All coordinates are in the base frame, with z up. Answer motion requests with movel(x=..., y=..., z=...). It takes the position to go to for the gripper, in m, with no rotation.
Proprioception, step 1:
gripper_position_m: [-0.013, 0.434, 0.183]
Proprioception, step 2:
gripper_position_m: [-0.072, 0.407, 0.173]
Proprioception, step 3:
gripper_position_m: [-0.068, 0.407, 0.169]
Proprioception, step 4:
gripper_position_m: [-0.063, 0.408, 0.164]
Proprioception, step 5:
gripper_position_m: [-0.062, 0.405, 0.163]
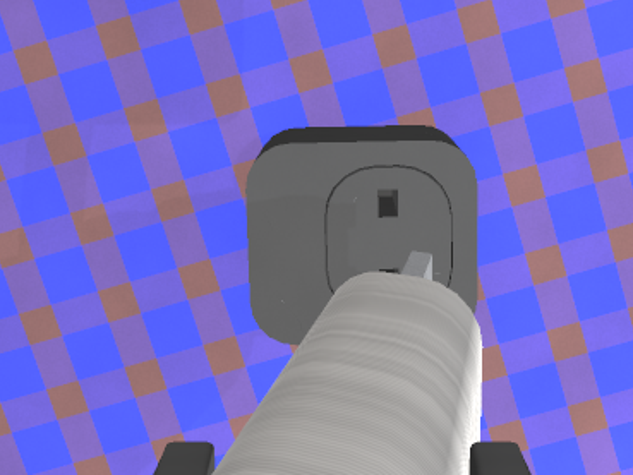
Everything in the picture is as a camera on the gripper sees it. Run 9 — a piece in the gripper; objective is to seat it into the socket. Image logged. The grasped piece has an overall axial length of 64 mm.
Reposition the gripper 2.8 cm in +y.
movel(x=-0.062, y=0.433, z=0.163)
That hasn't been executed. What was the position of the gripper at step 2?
[-0.072, 0.407, 0.173]
